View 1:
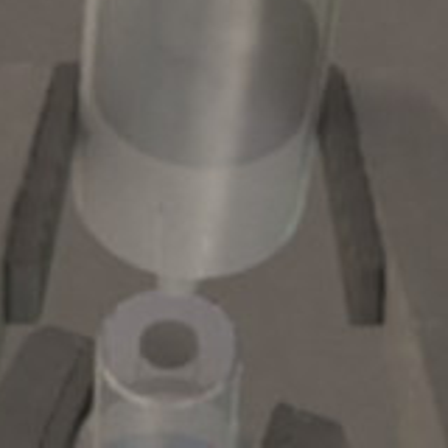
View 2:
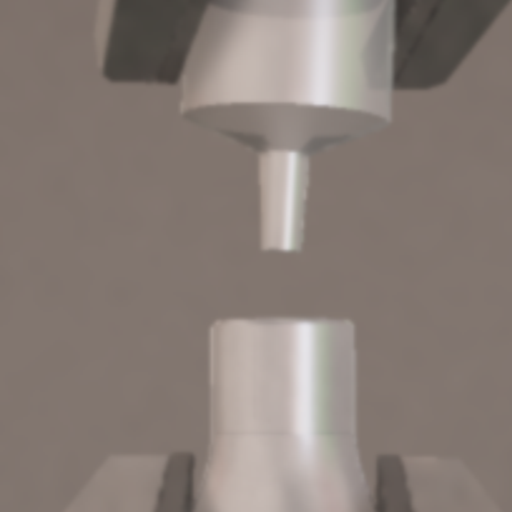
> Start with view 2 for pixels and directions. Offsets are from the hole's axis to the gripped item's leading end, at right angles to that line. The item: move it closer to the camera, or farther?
Closer
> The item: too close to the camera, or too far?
Too far
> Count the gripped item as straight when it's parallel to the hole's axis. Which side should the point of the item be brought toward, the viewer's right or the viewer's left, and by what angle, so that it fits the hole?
The viewer's right, 2°
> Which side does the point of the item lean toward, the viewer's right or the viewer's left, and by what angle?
The viewer's left, 2°
